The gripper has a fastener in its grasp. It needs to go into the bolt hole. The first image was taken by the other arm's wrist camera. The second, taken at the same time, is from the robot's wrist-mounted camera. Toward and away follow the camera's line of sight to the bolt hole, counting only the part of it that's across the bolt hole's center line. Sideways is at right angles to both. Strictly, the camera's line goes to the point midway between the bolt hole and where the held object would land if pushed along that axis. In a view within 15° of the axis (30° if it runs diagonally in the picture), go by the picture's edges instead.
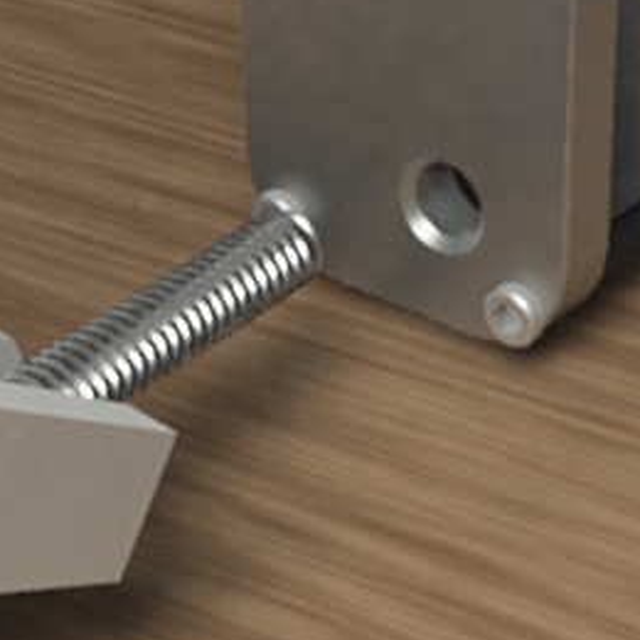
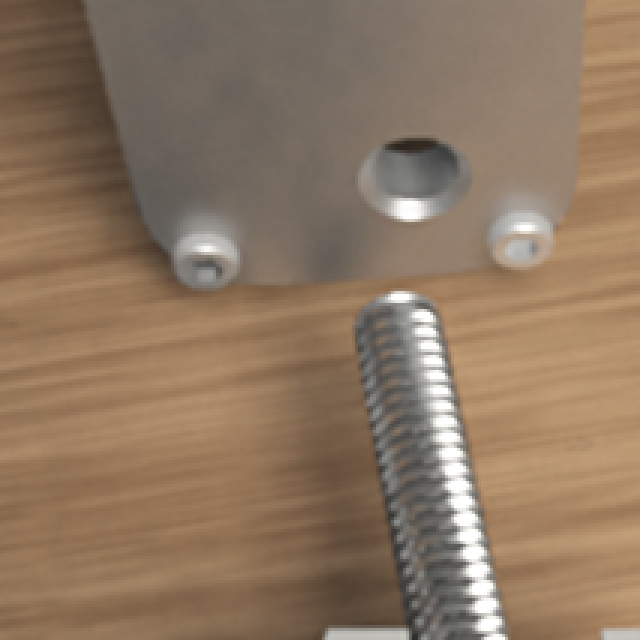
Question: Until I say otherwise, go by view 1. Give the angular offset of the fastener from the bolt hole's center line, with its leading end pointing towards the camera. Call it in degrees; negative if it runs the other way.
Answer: -6
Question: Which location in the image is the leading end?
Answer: [290, 244]
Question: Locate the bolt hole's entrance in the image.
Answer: [440, 205]
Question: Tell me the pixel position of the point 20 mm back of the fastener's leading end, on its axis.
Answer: [158, 330]
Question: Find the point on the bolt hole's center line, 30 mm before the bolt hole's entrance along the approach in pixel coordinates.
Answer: [239, 331]
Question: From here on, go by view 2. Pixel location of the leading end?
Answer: [396, 321]
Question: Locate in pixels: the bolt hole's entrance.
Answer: [415, 179]
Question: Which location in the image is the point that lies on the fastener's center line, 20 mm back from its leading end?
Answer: [432, 504]
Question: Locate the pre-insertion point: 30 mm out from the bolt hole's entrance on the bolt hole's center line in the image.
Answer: [436, 438]
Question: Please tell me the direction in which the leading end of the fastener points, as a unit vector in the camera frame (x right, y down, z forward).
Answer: [-0.18, -0.83, 0.53]
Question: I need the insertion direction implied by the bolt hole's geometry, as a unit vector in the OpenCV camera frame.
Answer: [-0.09, -0.86, 0.50]
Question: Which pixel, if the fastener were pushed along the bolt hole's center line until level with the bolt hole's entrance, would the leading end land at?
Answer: [385, 154]
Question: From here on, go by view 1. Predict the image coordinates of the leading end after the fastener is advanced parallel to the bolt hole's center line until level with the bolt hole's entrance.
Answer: [420, 166]
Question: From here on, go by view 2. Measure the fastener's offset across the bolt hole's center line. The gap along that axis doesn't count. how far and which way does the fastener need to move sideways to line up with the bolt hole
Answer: 2.6 mm right
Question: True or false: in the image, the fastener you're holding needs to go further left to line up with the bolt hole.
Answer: False
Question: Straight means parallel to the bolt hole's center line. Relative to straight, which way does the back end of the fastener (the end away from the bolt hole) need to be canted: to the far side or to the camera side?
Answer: Far side
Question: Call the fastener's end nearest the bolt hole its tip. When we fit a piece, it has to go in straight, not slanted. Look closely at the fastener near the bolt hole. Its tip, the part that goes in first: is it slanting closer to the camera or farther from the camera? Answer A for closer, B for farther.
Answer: B
